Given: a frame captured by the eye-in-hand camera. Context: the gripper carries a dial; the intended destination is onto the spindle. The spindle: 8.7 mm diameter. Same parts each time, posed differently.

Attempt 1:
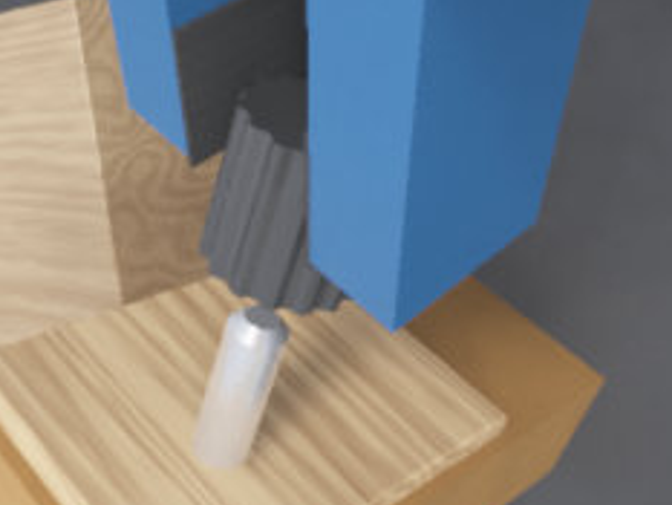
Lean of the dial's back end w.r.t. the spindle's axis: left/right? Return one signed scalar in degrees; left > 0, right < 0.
0
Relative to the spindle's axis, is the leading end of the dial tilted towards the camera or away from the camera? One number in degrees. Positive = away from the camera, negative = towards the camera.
0
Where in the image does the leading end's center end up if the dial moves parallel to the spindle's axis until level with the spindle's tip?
(262, 317)

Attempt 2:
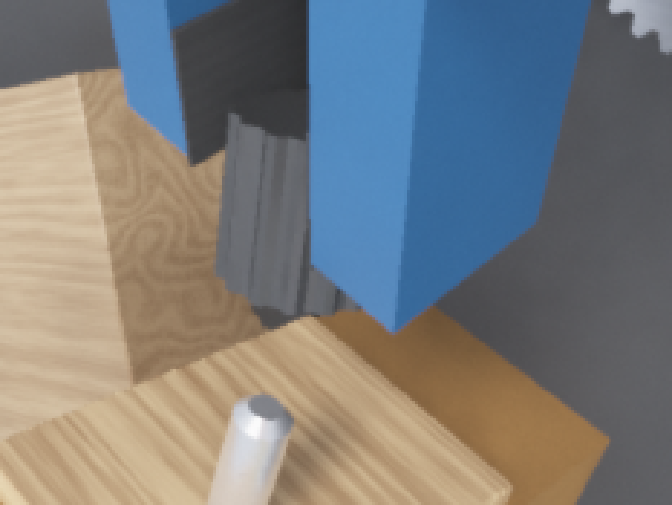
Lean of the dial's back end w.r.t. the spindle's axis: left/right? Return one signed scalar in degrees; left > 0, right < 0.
8
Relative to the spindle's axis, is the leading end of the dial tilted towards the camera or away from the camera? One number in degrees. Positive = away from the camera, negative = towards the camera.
-6
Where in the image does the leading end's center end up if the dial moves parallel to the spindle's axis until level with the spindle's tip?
(261, 400)

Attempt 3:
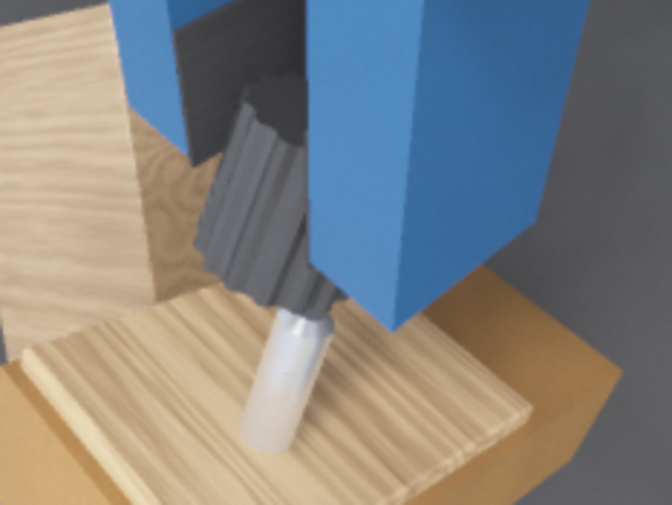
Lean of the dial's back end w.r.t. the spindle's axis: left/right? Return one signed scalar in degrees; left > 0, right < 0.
-3
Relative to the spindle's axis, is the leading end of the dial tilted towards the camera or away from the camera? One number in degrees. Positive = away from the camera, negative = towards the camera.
-1
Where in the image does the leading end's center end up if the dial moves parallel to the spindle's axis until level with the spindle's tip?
(252, 328)

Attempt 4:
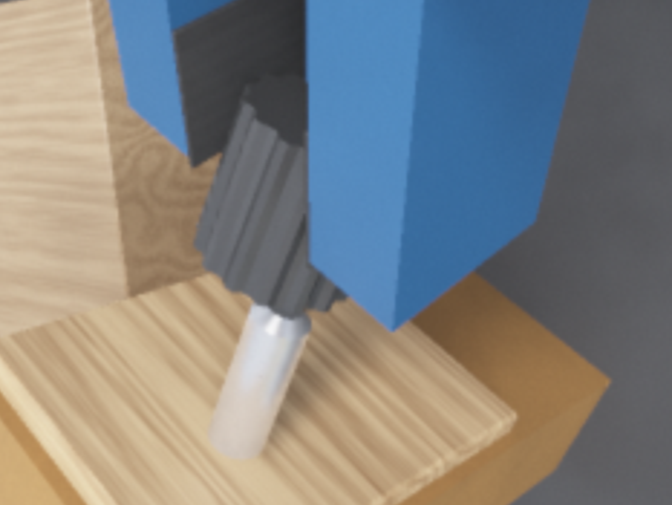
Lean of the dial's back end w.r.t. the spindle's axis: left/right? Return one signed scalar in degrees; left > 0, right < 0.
-2
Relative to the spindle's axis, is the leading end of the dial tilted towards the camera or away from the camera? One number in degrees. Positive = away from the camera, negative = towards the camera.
-1
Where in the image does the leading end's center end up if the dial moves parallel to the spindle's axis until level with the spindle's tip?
(257, 304)
